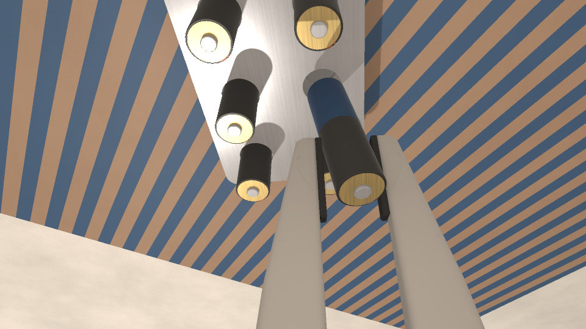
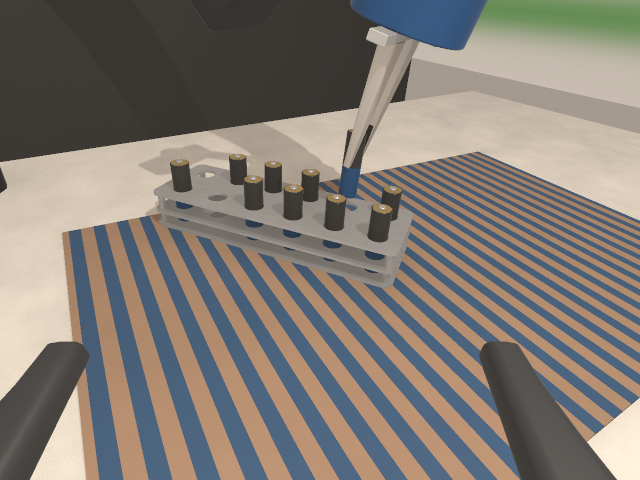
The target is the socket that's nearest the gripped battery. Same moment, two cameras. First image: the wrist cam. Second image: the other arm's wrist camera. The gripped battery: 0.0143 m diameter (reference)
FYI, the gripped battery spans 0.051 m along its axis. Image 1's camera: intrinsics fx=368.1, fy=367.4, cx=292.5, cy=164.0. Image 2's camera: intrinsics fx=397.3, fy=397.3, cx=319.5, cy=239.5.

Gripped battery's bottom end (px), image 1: [325, 94]
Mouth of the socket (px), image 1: [321, 86]
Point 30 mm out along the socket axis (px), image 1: [327, 132]
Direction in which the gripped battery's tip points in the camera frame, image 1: [-0.14, -0.67, 0.73]
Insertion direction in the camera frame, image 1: [-0.01, -0.68, 0.73]
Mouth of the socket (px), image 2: [347, 206]
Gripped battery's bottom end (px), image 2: [347, 195]
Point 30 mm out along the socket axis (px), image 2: [351, 171]
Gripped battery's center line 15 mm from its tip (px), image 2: [349, 177]
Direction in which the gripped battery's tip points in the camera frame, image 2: [-0.12, 0.89, 0.44]
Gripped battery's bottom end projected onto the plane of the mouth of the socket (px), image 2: [345, 205]
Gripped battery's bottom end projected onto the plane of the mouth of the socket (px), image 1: [324, 82]
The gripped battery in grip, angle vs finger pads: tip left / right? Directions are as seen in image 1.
Left
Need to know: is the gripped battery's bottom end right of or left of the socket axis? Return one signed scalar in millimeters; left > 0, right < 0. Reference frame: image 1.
-1.1
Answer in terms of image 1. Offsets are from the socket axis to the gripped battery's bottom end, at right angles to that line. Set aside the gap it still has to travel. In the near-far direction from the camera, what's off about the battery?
It's too near the camera.
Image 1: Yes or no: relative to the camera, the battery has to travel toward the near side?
No
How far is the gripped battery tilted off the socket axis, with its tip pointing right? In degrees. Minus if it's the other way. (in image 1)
-7
